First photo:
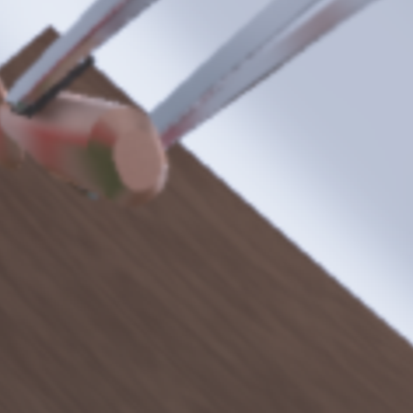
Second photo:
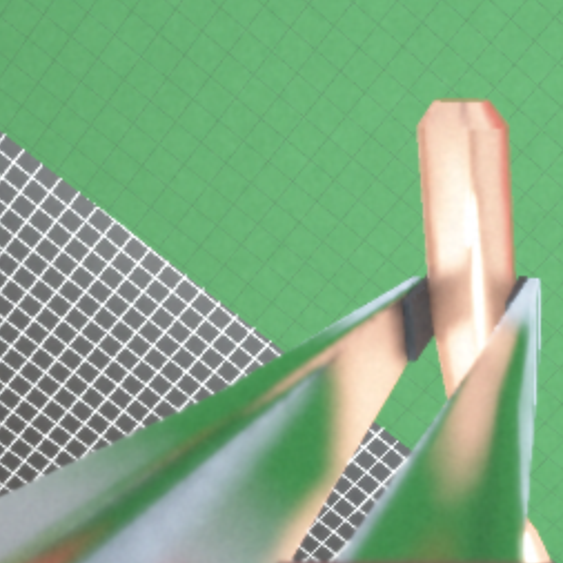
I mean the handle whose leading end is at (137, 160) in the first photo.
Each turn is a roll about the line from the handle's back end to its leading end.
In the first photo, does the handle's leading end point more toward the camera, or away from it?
toward
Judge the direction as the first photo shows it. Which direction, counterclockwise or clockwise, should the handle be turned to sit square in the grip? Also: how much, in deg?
18° counterclockwise
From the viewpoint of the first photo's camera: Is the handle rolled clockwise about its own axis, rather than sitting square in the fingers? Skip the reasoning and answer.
yes
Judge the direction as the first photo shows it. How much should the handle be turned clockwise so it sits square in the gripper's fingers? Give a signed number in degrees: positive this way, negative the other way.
-18
